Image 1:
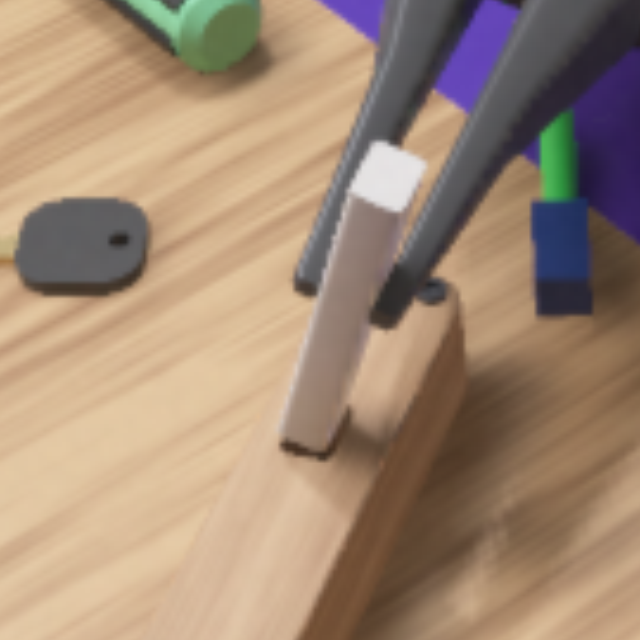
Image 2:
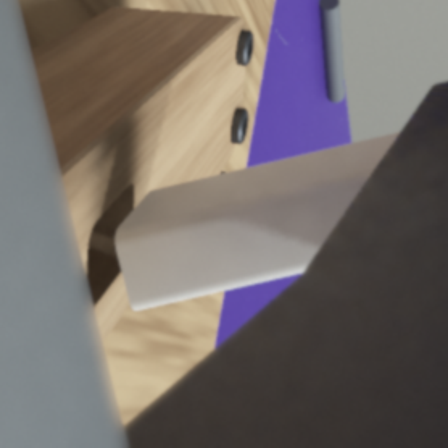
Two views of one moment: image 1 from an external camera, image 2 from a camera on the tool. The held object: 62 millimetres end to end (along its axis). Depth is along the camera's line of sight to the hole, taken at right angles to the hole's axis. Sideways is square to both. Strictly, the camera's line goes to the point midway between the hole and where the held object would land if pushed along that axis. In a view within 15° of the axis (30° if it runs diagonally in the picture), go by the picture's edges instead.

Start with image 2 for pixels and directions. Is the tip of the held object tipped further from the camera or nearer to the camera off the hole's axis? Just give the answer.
Further

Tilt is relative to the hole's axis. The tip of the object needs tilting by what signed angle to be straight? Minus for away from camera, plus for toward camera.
+8°

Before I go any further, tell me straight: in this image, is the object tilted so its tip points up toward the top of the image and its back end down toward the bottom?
No

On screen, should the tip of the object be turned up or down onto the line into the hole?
up
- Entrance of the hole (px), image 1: [317, 429]
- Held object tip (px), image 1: [312, 418]
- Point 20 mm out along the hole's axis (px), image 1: [303, 346]
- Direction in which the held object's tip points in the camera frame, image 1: [-0.34, 0.56, 0.76]
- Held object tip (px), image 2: [144, 247]
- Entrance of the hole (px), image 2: [110, 245]
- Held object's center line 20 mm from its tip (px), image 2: [321, 206]
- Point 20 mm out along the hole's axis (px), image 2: [294, 261]
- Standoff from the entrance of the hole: 3.4 mm
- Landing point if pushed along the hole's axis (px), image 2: [113, 244]
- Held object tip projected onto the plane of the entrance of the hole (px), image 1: [314, 431]
